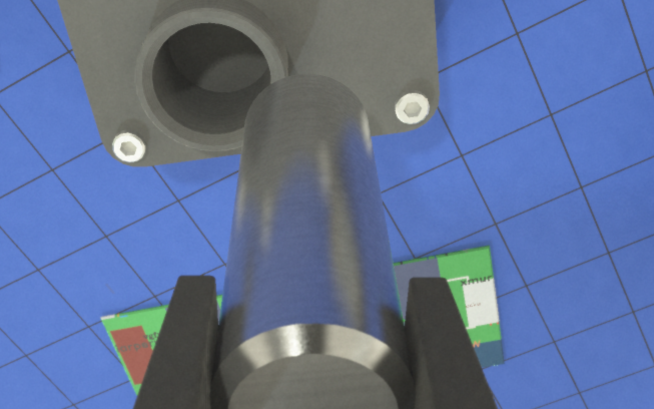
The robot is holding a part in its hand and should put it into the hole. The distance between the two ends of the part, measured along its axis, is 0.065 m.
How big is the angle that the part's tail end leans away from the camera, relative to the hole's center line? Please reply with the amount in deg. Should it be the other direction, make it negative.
0.7
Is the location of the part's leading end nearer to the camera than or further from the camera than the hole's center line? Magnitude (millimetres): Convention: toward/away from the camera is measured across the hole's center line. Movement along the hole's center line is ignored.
2.0 mm further
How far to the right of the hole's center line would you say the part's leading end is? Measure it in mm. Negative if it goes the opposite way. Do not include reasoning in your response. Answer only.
17.3
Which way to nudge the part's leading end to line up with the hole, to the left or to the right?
Left
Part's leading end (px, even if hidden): (306, 126)
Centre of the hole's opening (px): (210, 84)
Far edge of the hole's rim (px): (207, 137)
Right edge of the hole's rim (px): (270, 91)
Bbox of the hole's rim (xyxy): [151, 25, 270, 138]
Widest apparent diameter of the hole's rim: 121 px
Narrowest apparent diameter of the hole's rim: 110 px
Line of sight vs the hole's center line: 23.4 degrees
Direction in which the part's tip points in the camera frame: [0.01, -0.53, 0.85]
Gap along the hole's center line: 8.8 mm
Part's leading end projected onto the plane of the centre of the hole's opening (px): (305, 105)
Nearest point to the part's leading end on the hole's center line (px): (205, 104)
